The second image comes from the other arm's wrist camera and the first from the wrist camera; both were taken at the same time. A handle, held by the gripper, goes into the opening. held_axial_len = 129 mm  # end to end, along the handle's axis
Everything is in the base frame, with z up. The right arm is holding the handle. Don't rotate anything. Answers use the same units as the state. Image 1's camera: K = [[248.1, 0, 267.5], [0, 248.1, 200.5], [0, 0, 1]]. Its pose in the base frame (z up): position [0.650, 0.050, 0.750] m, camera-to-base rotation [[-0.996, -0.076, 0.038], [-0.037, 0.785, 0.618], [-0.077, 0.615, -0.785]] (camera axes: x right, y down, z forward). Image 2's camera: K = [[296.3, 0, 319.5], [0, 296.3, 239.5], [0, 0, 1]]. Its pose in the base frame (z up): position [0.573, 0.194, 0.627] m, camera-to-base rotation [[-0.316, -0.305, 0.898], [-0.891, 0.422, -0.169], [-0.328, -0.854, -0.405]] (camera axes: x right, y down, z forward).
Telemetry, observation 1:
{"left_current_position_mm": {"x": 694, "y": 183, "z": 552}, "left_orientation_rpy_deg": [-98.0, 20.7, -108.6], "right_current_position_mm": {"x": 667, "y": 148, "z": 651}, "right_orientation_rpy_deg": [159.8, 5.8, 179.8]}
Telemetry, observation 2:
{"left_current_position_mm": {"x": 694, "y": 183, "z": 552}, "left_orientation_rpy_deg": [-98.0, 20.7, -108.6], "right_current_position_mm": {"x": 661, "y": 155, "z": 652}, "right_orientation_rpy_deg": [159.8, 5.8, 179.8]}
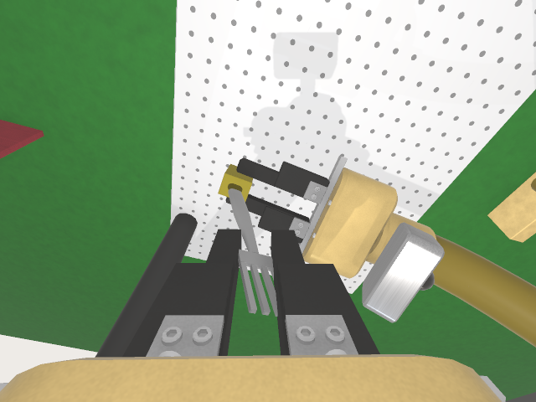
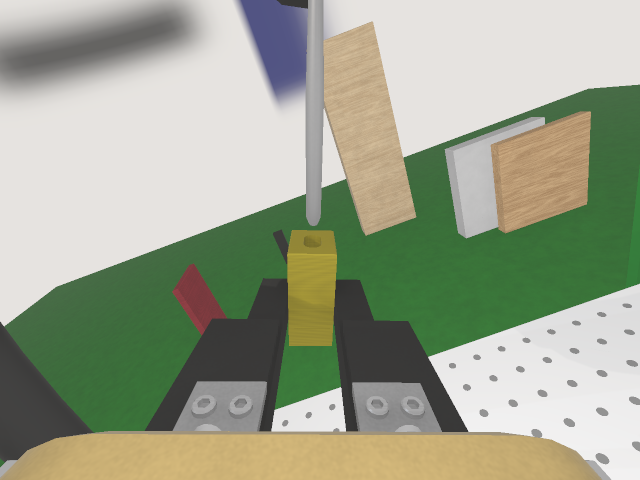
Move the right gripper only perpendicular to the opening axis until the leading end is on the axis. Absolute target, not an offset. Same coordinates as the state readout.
{"x": 661, "y": 155, "z": 652}
